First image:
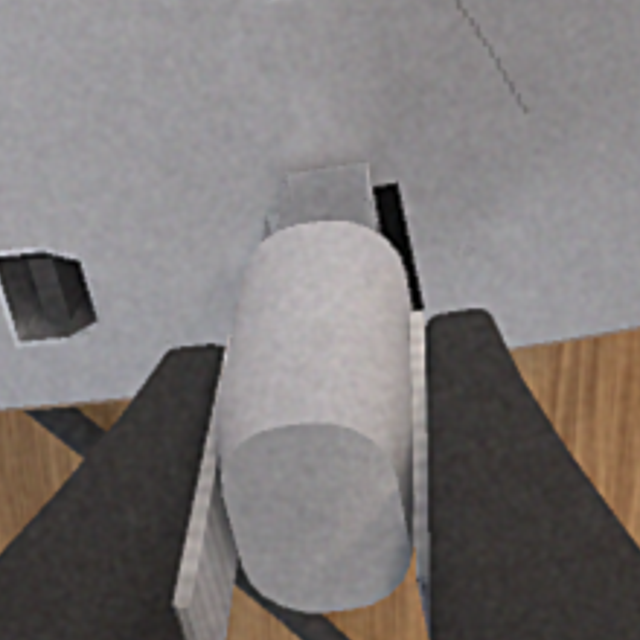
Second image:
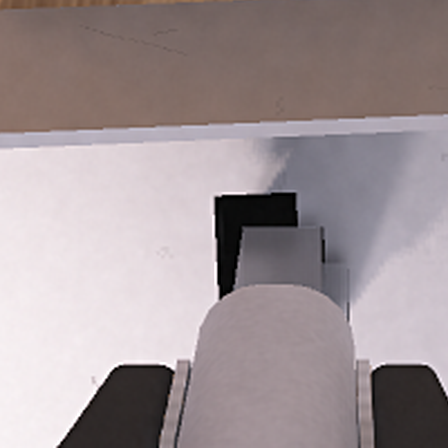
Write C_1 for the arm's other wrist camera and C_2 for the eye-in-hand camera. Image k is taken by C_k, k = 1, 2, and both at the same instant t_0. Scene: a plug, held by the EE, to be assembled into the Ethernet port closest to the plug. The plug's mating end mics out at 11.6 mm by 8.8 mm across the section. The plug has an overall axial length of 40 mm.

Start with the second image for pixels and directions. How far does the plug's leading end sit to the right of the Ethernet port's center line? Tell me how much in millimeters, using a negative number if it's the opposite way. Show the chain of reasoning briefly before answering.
Tip at (283, 289), Ethernet port at (257, 260)
Gap along the axis ≈ 0.3 mm
Pushed straight in, it lands at (282, 287)
Its miss has a component of 24.8 px right
Scale that way ≈ 11.72 px/mm
Offset = 24.8 / 11.72 = 2.1 mm
Answer: 2.1
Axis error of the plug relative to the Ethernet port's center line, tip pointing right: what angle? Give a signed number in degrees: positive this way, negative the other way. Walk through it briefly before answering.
Tip at (283, 289)
20 mm back along its center line: (273, 418)
If it were straight, that would be at (286, 416)
The difference has a component of 13.1 px left
At about 14.16 px/mm, that's 13.1 / 14.16 = 0.9 mm
Its rear end leans asin(0.9 / 20) = 3° that way, so its tip points right
Answer: 3
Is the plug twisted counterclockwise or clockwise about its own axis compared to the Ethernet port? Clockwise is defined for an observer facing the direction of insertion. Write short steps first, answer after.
Across its tip, its midline runs from (231, 289) to (334, 289)
Matched to the Ethernet port, that would run from (231, 290) to (334, 288)
So it's rolled about 2° clockwise
Answer: Clockwise
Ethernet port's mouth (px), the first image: (370, 253)
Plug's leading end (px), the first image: (339, 231)
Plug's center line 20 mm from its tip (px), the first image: (329, 352)
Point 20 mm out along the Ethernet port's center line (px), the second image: (256, 382)
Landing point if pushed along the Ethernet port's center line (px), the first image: (339, 229)
